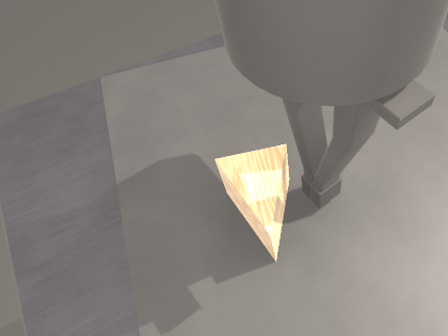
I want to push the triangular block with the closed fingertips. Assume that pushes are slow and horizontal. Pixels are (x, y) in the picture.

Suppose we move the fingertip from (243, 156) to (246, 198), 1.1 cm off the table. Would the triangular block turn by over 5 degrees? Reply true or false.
true
